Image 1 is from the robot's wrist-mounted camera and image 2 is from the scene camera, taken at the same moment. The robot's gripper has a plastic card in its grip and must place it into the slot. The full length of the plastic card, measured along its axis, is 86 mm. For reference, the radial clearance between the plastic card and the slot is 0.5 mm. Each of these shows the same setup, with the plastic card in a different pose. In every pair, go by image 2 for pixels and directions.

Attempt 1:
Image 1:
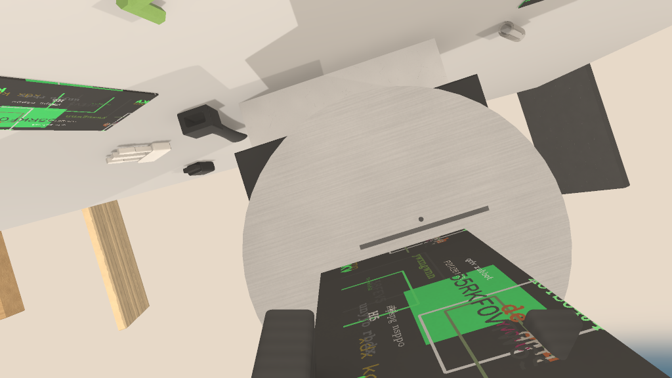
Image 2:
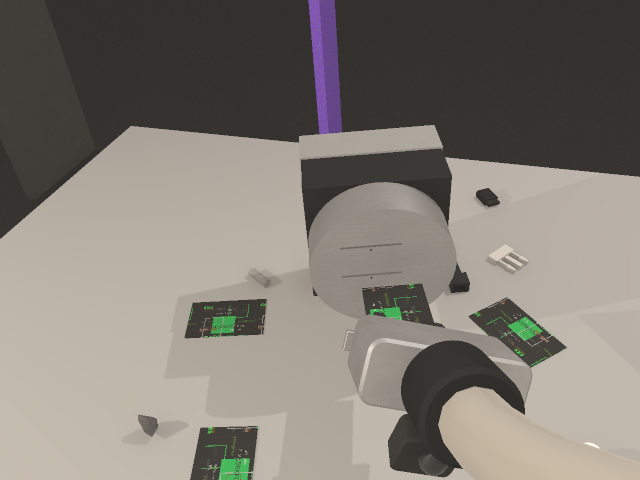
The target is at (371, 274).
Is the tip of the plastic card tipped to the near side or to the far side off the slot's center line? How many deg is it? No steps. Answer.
Far side, 9°

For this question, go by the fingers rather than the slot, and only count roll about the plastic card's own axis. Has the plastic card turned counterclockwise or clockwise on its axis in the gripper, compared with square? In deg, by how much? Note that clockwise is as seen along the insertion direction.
Counterclockwise, 18°

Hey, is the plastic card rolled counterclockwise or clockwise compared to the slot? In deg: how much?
0°

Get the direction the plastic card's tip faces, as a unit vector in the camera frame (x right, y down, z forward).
[-0.02, -0.48, 0.88]

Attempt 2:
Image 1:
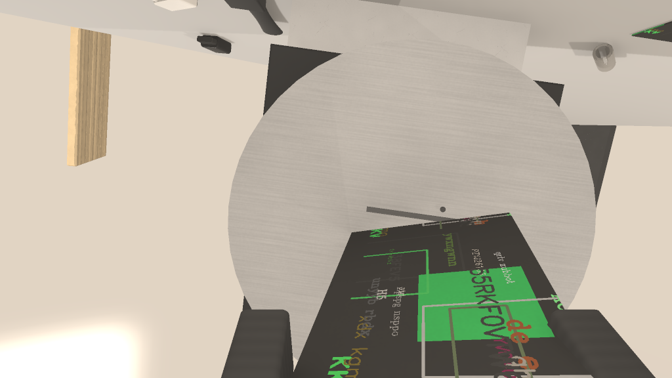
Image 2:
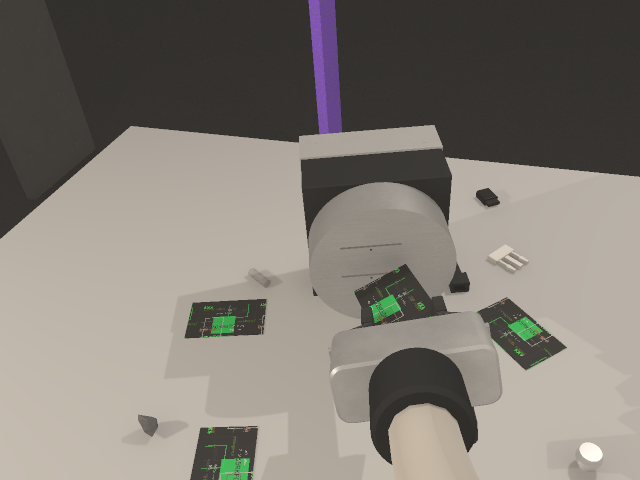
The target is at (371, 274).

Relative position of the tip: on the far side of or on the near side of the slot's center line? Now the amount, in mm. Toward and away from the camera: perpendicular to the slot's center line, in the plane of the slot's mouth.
Near side, 0.3 mm

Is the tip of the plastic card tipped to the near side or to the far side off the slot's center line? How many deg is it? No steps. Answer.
Far side, 12°

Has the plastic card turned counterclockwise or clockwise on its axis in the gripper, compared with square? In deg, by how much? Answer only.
Counterclockwise, 14°

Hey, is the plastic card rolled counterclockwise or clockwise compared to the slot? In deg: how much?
Counterclockwise, 20°

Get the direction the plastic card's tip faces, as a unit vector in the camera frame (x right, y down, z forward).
[-0.19, -0.40, 0.89]

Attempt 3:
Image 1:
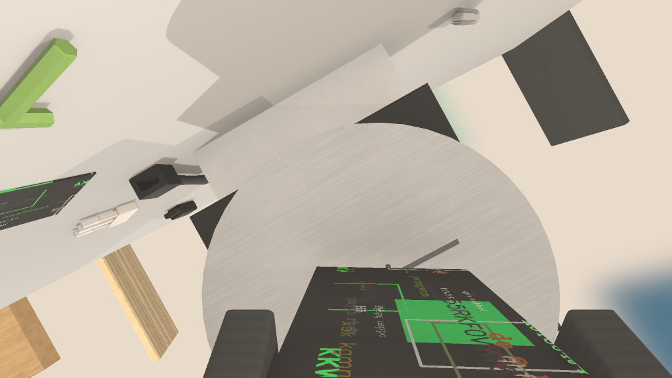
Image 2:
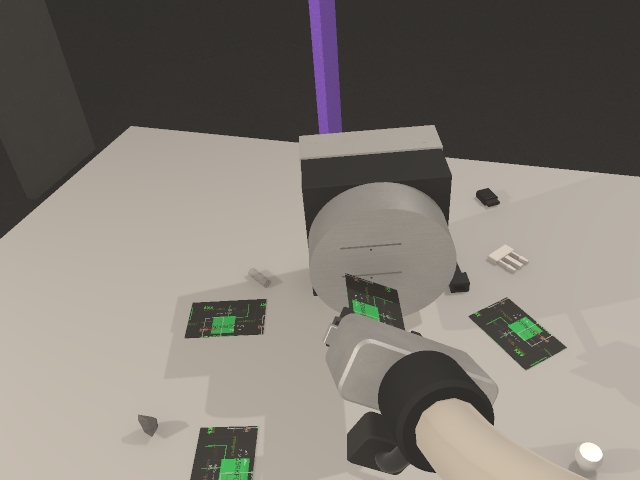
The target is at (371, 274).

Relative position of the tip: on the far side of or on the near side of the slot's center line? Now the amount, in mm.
Far side, 3.9 mm

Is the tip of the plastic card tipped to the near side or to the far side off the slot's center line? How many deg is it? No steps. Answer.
0°

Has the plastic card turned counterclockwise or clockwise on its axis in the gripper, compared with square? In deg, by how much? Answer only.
0°

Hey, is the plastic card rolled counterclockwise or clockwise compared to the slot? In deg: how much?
Clockwise, 29°

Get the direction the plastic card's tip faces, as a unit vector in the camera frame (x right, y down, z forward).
[-0.04, -0.61, 0.79]

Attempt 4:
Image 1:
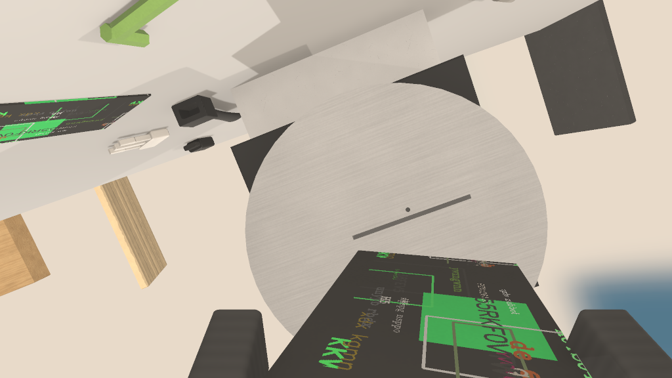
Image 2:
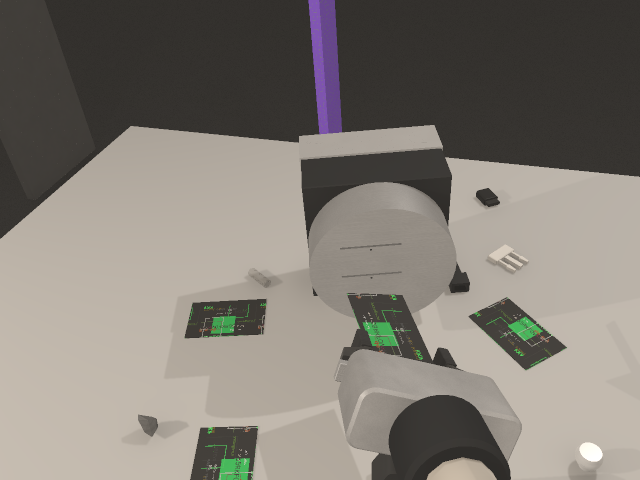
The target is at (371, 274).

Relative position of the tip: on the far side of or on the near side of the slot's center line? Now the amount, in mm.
Near side, 7.5 mm

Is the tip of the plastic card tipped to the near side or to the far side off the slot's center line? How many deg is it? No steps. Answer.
Near side, 7°

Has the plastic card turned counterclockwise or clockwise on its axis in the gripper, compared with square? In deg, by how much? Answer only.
0°

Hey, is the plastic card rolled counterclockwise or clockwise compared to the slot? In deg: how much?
Clockwise, 21°

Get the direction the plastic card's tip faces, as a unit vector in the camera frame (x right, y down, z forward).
[-0.24, -0.66, 0.72]
